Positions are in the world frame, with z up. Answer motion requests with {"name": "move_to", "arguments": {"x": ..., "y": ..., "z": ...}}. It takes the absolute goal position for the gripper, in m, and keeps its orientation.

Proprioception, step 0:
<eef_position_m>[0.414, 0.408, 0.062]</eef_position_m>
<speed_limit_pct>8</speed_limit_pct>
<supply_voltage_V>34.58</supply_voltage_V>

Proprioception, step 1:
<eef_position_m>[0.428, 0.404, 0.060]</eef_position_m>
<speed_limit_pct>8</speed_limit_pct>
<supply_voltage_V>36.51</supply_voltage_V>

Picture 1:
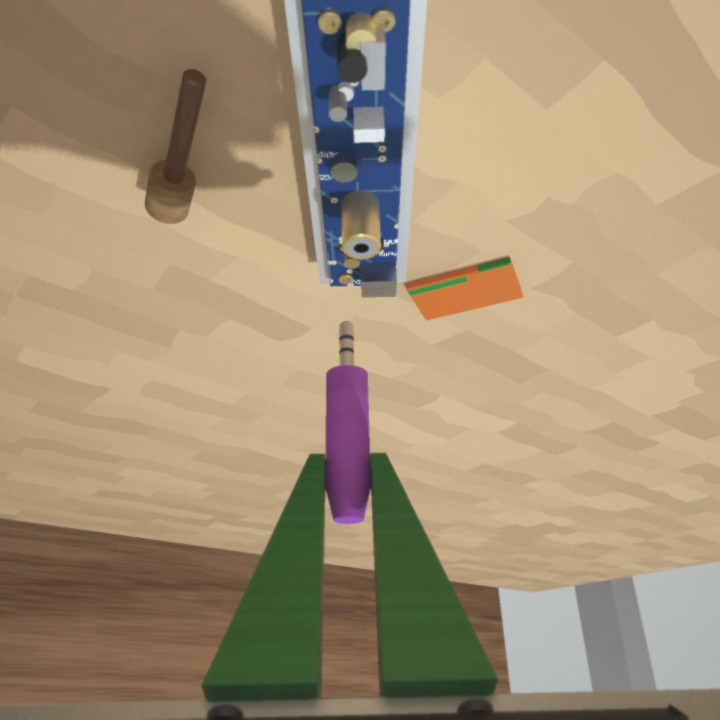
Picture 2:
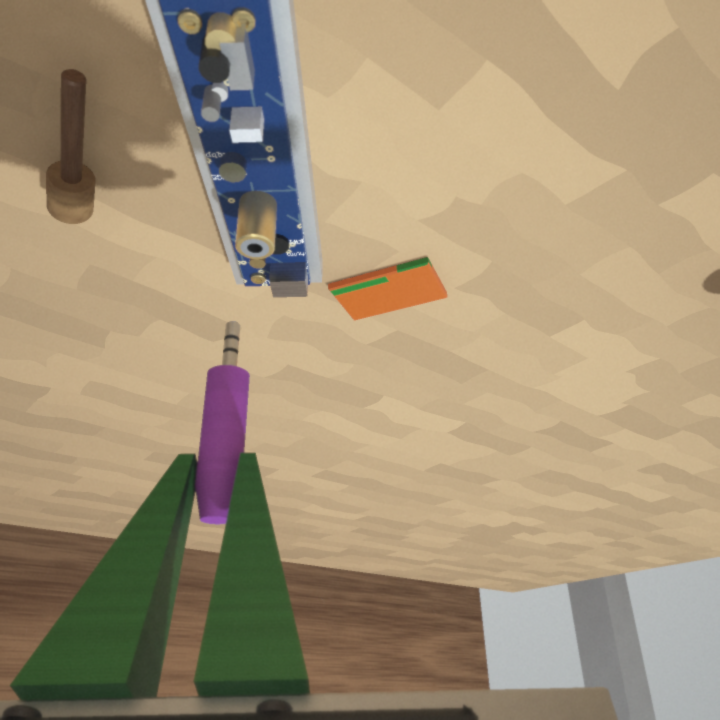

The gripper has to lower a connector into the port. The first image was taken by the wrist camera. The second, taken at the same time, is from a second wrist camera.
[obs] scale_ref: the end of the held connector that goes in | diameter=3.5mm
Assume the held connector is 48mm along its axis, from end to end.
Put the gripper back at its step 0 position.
{"name": "move_to", "arguments": {"x": 0.414, "y": 0.408, "z": 0.062}}
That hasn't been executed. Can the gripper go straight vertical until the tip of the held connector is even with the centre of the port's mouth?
{"name": "move_to", "arguments": {"x": 0.428, "y": 0.404, "z": 0.038}}
